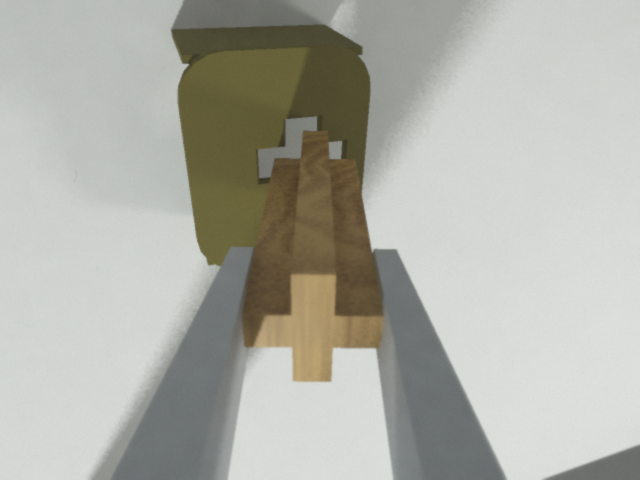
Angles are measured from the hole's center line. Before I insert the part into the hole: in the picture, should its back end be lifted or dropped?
Dropped
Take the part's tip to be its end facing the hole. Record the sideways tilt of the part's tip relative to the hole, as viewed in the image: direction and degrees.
Right, 18°
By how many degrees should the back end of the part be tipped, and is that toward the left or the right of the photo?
18°, toward the right.
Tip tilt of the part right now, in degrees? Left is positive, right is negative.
-18°
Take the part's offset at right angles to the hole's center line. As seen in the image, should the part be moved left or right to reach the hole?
Left
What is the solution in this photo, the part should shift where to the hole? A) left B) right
A
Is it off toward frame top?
No
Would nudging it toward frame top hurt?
No
